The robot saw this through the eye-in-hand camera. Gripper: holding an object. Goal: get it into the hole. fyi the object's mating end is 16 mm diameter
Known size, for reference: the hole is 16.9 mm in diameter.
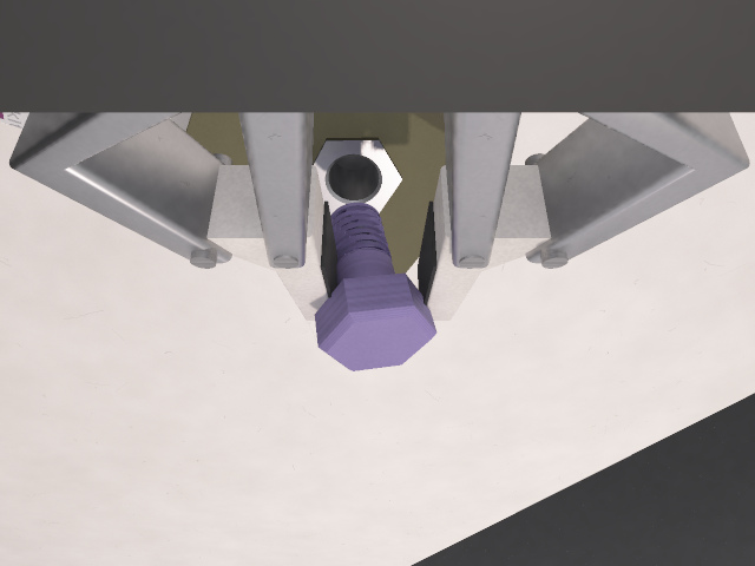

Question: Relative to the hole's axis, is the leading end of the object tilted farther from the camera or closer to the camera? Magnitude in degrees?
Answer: Closer, 7.8°
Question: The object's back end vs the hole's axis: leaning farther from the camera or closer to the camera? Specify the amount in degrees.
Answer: Farther, 7.8°
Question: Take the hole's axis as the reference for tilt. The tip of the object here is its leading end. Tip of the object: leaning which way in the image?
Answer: Left
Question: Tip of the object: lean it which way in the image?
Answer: Right
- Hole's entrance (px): [353, 180]
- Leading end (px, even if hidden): [354, 221]
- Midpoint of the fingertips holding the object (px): [378, 292]
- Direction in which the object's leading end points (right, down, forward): [-0.17, -0.77, 0.62]
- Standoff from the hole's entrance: 23.4 mm
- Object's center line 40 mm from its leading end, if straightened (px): [356, 323]
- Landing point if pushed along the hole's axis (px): [353, 180]
